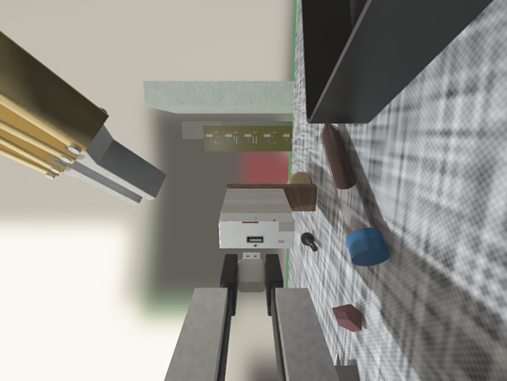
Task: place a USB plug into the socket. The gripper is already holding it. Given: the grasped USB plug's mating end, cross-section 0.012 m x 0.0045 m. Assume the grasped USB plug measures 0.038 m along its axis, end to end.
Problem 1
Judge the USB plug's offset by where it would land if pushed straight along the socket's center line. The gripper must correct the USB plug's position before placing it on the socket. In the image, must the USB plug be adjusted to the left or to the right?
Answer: To the right
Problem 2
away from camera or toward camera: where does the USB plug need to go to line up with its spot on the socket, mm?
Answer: toward camera, 4 mm
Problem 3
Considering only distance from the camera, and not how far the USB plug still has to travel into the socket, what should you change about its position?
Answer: Move it closer to the camera
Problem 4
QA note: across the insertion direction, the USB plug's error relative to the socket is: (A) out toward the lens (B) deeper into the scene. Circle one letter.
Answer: B
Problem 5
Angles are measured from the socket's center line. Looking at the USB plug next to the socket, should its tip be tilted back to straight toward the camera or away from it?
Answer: Its tip should be tilted back toward the camera.
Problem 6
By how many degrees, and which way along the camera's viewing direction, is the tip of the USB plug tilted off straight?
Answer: 3° away from the camera
